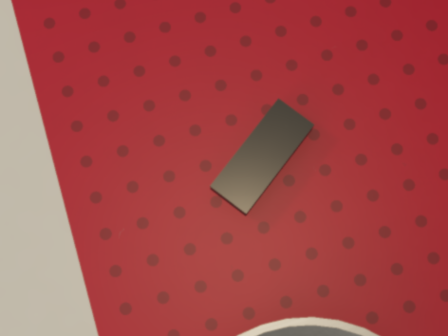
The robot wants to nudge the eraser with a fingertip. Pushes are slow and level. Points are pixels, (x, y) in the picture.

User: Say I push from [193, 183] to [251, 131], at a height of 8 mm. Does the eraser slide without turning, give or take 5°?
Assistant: Yes
